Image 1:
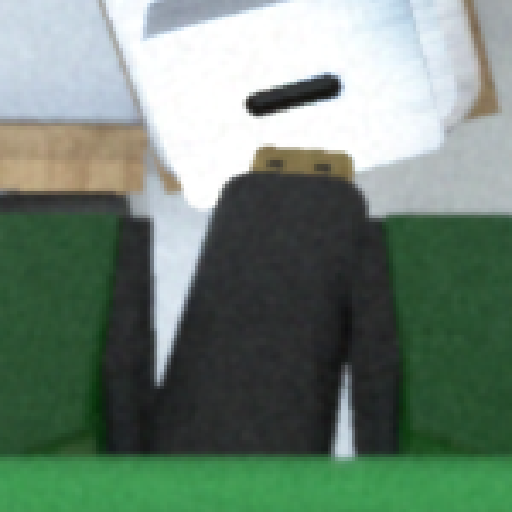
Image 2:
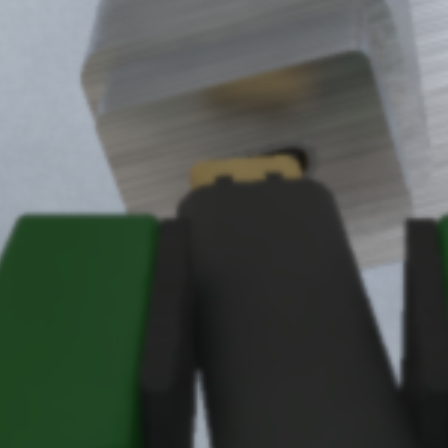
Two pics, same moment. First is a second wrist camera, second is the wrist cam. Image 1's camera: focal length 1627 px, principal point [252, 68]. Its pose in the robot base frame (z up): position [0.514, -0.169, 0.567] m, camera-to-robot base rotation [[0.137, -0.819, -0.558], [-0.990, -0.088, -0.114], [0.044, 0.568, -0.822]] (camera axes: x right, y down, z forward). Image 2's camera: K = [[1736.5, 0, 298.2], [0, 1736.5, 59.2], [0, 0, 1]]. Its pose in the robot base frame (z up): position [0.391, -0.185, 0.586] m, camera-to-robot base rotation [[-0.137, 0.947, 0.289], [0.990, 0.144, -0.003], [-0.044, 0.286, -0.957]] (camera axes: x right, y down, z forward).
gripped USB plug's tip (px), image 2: [244, 171]
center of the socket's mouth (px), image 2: [256, 170]
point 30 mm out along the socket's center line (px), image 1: [303, 303]
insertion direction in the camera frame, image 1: [0.00, -0.43, 0.90]
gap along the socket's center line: 5.3 mm
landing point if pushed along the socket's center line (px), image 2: [246, 138]
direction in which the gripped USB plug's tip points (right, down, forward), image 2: [-0.14, -0.39, 0.91]
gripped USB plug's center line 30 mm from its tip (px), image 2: [301, 402]

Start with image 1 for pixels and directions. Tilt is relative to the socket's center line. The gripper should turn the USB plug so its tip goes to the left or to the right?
So the tip goes to the left.

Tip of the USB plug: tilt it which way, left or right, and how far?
8° to the left
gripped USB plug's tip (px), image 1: [303, 158]
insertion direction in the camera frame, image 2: [0.00, -0.43, 0.90]

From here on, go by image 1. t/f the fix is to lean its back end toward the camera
true
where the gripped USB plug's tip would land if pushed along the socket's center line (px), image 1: [302, 127]

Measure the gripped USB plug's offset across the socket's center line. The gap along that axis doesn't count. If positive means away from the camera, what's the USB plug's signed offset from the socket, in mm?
+2.9 mm

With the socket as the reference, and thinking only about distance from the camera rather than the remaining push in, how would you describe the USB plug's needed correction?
Closer to the camera

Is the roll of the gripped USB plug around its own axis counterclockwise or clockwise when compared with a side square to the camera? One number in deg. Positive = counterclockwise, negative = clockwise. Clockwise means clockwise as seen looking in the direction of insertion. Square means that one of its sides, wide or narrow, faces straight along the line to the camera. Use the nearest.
10
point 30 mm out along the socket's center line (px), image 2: [246, 406]
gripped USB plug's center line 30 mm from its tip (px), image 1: [249, 400]

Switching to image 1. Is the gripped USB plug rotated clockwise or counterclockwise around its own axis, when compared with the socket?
clockwise

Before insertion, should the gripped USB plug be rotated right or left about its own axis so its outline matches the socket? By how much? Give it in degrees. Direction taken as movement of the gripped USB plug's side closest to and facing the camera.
left, 16°
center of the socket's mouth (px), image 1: [292, 95]

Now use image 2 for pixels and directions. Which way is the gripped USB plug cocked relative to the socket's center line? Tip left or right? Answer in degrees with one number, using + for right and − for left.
-8
